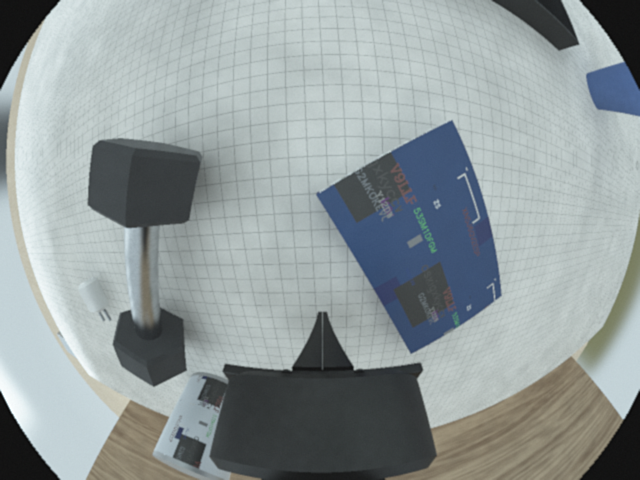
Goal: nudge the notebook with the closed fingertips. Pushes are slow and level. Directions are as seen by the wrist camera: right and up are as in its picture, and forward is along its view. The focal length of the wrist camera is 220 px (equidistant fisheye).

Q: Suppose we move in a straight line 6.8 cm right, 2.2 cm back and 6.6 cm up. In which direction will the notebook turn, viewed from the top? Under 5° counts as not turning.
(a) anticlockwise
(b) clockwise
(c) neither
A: b

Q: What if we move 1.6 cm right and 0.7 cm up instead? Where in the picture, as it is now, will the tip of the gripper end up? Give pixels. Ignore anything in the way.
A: (346, 303)

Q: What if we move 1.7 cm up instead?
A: (322, 289)

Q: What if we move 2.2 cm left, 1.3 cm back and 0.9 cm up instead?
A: (288, 307)
